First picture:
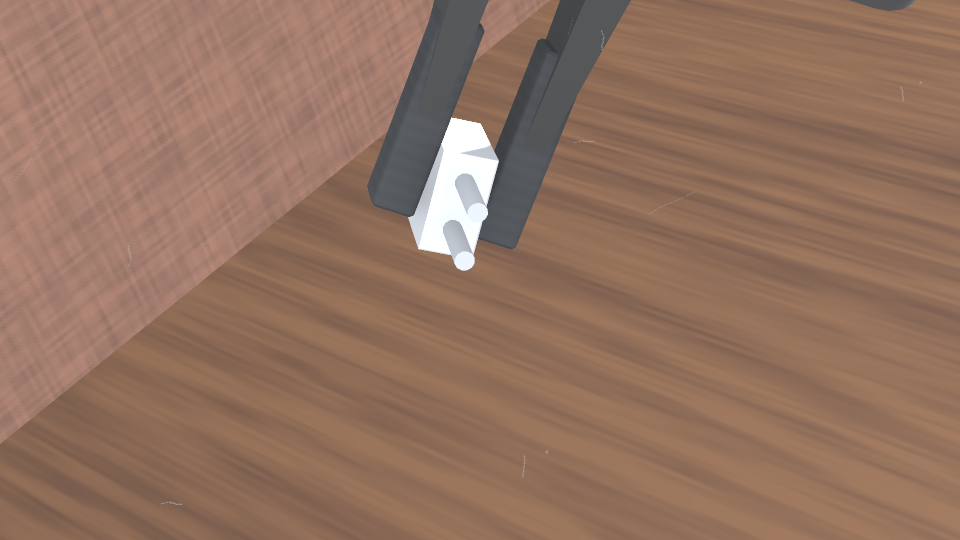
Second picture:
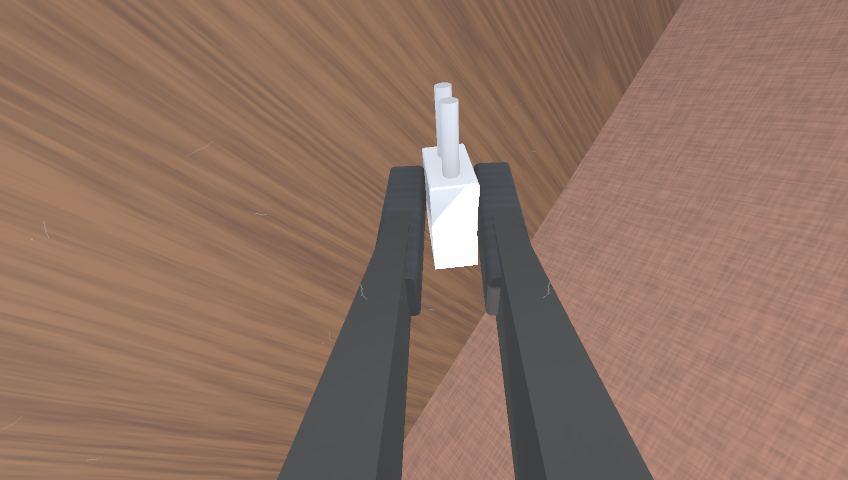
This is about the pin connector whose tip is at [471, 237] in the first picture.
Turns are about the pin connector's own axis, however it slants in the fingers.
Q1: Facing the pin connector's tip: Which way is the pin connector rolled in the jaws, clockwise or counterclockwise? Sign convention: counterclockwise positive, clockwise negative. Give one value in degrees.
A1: 6.7
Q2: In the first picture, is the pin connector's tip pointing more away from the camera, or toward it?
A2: Toward
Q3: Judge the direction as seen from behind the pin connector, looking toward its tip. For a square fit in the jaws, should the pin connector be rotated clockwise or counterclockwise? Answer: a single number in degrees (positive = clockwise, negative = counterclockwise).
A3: -6.7
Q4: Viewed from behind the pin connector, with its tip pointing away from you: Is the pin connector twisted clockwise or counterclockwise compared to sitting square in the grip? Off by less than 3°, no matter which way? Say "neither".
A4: Clockwise
